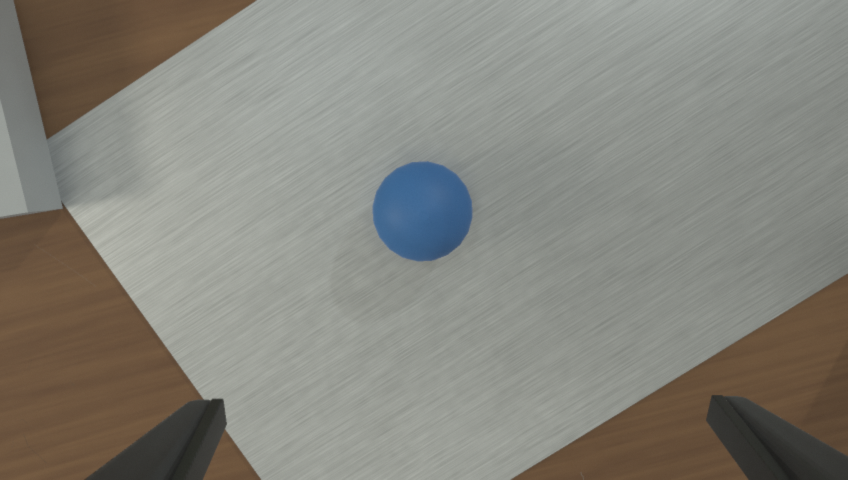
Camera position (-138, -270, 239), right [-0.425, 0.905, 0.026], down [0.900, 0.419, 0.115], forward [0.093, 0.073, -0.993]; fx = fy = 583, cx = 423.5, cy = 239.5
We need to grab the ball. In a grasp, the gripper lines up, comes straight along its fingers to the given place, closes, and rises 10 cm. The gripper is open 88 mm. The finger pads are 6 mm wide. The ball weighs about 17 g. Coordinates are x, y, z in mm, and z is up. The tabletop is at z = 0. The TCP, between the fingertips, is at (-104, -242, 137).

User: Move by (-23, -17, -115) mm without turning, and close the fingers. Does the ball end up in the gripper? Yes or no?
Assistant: Yes
